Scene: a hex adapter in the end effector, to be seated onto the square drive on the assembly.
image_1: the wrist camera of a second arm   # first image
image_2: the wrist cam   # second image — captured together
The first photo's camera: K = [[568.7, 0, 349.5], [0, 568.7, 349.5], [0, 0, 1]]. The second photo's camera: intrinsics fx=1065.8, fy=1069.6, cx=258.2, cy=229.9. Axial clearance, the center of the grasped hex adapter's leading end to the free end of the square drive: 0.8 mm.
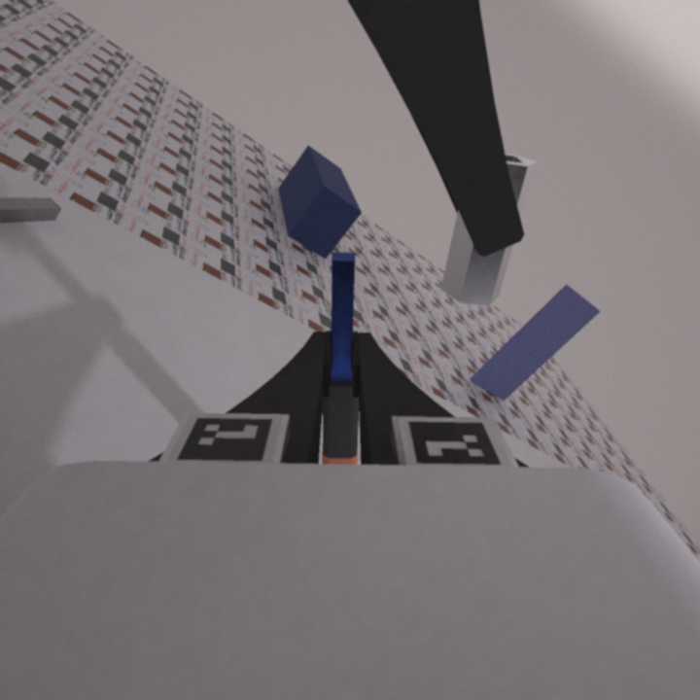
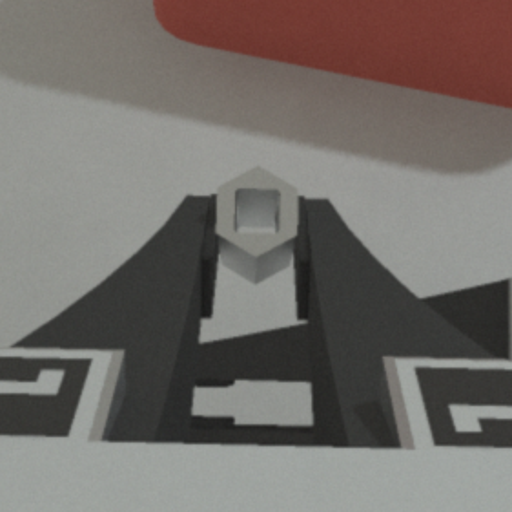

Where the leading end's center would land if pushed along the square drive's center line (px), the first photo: (469, 297)
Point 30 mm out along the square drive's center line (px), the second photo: (86, 429)
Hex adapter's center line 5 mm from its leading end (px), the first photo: (474, 274)
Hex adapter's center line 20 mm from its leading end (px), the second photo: (256, 224)
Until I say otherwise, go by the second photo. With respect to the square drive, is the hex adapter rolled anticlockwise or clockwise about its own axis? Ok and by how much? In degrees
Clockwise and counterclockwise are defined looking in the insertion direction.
0°
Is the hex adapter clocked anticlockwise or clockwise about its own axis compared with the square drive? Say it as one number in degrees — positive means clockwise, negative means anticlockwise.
0
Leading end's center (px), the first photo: (469, 293)
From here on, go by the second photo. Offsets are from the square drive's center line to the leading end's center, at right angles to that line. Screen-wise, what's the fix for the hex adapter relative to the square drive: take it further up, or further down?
Take it further down on the screen.
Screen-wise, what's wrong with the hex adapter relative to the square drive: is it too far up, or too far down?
It's too far up on the screen.
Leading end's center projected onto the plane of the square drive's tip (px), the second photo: (256, 246)
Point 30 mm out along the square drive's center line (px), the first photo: (345, 140)
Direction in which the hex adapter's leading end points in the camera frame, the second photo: [-0.01, 0.18, 0.98]
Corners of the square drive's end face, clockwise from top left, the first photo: (332, 252), (355, 252), (355, 261), (331, 260)
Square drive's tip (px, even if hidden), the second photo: (113, 412)
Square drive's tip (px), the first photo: (343, 256)
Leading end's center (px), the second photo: (256, 246)
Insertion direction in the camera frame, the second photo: [0.00, 0.08, 1.00]
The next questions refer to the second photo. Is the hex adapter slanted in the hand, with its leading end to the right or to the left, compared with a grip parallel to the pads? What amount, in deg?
0°
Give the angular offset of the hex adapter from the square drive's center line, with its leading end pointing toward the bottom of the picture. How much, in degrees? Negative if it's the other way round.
6
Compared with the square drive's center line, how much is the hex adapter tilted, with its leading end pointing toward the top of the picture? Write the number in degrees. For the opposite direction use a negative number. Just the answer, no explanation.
-6
